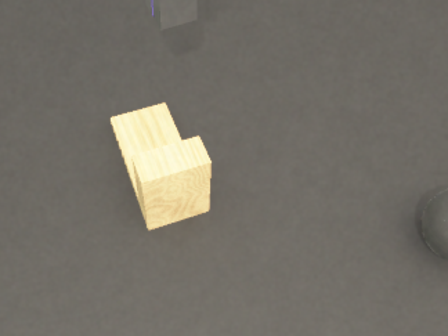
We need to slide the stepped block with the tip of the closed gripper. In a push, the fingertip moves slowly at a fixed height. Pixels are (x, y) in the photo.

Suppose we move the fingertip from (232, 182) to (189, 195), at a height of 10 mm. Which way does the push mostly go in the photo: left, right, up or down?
left

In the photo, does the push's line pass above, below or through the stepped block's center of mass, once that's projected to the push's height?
Below it

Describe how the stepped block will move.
It slides, and turns clockwise by about 20° (seen from above).
